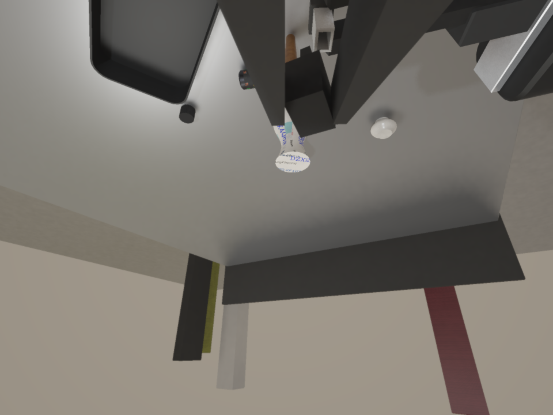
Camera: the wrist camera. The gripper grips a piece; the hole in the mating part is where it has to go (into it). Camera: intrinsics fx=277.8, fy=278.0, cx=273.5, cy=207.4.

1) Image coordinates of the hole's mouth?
(323, 41)
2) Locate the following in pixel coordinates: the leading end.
(307, 54)
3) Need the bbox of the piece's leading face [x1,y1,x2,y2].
[299, 45, 314, 62]
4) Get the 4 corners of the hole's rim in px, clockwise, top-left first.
(318, 31), (331, 31), (328, 49), (316, 50)
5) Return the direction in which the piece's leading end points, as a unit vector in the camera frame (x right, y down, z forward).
[0.02, -0.88, 0.48]
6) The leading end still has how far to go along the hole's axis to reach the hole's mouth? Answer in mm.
3.4 mm
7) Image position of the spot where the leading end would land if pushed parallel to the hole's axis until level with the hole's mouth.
(307, 49)
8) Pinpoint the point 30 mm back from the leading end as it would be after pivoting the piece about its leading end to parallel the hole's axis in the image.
(310, 99)
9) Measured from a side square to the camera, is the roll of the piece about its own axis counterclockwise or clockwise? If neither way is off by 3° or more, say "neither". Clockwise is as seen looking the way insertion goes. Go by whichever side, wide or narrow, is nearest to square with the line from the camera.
counterclockwise
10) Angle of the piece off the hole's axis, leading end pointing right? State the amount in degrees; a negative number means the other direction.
1
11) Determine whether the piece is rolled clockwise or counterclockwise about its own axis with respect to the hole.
counterclockwise
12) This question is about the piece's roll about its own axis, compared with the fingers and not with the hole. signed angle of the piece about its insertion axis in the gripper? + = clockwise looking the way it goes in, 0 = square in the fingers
-22°
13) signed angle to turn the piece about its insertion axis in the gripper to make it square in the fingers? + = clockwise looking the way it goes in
+22°
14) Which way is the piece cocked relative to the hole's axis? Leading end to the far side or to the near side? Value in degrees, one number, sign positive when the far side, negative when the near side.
1
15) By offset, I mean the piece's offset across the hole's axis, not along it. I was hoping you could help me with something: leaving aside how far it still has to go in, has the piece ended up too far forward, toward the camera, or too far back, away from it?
back
